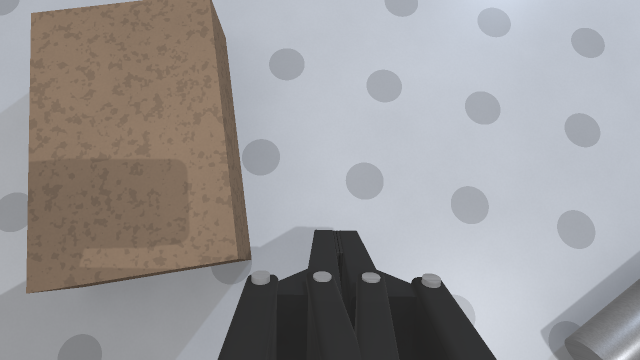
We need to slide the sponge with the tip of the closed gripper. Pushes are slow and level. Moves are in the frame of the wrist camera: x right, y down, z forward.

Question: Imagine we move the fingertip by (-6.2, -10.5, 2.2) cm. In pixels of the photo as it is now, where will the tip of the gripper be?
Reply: (186, 0)

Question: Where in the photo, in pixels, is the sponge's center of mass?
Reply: (145, 140)

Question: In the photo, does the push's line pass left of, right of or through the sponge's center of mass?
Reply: Right of it

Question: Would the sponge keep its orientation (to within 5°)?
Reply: No

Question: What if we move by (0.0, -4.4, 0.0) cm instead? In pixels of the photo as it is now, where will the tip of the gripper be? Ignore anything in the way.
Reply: (334, 136)

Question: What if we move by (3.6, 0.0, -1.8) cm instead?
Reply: (452, 269)

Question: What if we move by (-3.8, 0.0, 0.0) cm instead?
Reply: (229, 257)

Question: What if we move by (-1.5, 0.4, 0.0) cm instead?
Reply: (294, 269)
